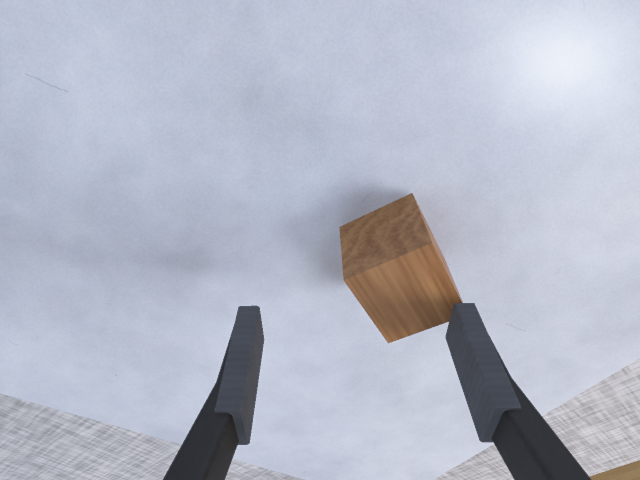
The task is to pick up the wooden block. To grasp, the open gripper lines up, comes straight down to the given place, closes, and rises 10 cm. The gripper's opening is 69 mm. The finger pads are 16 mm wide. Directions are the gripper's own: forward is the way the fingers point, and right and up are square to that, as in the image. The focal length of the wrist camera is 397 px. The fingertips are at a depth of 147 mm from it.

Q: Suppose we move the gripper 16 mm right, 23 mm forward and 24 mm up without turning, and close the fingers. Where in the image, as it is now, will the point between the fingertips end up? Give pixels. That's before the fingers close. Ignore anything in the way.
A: (395, 233)

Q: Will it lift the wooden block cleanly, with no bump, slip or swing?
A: Yes

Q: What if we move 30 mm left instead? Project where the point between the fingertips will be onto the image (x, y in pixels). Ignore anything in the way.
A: (273, 323)

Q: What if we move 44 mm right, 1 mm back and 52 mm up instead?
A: (514, 200)
